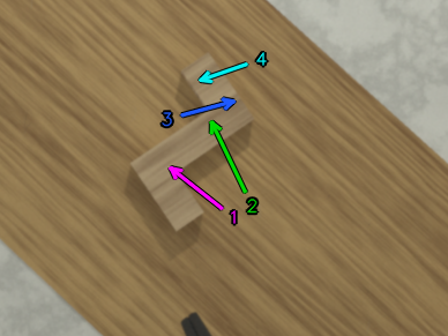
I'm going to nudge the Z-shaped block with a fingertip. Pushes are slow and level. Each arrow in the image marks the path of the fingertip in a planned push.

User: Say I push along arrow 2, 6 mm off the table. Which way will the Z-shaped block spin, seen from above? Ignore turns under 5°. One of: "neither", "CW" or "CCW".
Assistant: CCW
